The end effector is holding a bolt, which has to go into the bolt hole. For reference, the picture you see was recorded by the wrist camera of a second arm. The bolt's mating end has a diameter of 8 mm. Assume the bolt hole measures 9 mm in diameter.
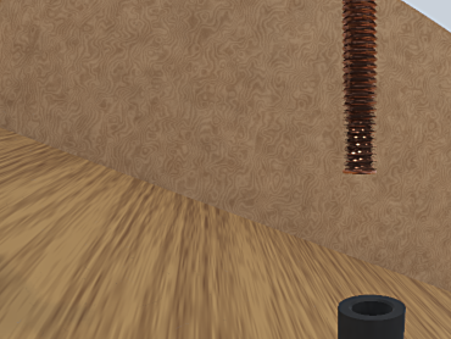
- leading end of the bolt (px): x=359, y=173
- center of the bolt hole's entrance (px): x=371, y=306
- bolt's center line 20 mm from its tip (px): x=359, y=83
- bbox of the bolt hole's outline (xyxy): [351, 299, 392, 314]
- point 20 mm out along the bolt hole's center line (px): x=373, y=215
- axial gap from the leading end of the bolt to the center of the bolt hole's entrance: 28.1 mm
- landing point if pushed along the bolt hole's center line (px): x=358, y=292
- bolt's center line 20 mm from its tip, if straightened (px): x=359, y=83

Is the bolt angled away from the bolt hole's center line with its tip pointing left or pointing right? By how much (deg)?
0°

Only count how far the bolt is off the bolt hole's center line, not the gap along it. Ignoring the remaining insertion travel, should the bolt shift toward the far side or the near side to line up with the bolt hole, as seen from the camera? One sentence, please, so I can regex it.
It should shift toward the near side.

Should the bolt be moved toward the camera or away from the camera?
toward the camera
